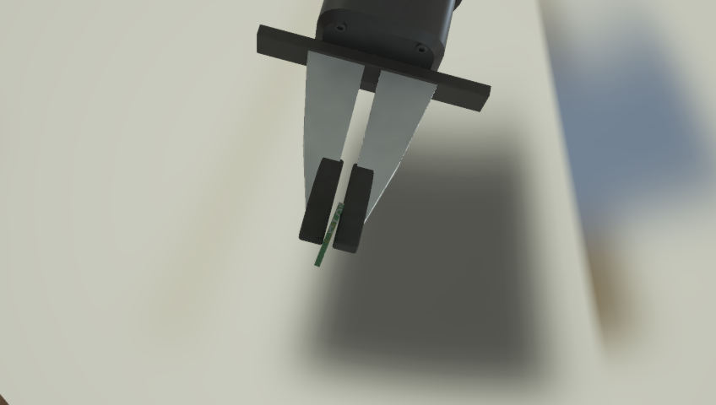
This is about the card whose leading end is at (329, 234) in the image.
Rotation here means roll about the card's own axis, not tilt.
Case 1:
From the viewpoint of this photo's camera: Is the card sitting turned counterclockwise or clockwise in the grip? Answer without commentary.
clockwise
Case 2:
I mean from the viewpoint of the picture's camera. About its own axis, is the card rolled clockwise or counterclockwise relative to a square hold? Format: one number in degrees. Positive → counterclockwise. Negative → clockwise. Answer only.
-7.2
